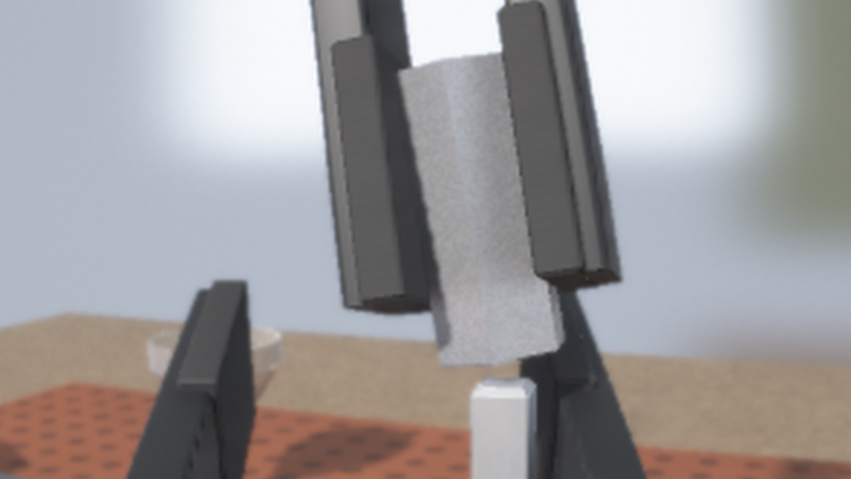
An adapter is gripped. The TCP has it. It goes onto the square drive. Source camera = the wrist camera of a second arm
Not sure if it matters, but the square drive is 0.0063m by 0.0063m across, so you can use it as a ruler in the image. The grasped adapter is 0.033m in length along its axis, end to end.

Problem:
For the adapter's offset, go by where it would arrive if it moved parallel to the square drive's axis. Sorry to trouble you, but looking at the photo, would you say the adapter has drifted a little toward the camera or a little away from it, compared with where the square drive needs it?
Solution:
away
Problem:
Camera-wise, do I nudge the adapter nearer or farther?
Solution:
nearer
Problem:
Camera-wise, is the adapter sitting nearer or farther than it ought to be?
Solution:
farther
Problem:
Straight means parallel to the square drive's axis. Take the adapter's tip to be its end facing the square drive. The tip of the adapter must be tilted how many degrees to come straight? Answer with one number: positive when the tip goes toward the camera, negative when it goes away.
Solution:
-5°
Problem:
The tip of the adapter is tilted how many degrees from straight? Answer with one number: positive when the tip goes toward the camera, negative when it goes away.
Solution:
+5°
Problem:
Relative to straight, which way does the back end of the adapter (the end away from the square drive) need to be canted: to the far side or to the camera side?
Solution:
Camera side
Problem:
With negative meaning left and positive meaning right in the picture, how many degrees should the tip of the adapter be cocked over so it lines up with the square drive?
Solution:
-9°
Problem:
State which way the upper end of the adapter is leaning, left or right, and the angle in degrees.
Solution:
Left, 9 degrees
